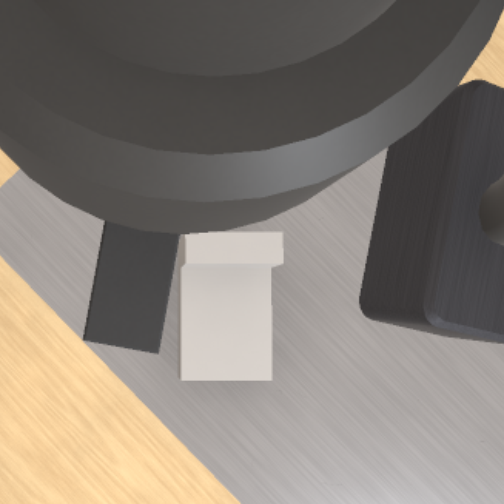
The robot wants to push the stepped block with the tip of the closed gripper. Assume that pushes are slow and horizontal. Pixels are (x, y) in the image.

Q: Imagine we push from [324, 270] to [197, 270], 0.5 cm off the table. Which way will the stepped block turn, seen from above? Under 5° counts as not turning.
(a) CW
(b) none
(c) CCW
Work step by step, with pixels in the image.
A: In the image, it goes mostly left.
The center of mass is at [224, 297].
The push's line passes above the center of mass.
Pushing left, above the center of mass, turns it counterclockwise.
Answer: c
